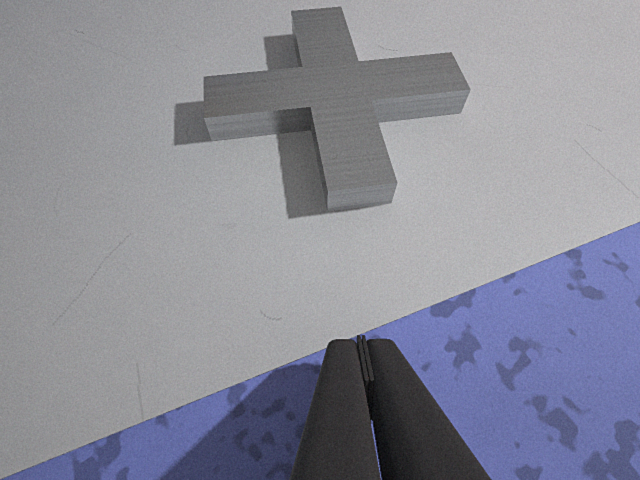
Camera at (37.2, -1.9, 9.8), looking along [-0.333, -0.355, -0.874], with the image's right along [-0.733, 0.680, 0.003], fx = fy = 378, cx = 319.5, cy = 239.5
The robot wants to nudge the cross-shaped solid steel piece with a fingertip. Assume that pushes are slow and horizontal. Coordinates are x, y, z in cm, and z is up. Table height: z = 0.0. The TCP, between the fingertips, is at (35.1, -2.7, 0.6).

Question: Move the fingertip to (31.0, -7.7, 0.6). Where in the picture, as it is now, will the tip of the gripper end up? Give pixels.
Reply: (336, 150)

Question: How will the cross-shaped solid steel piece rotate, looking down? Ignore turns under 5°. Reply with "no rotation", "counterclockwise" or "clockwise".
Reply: no rotation
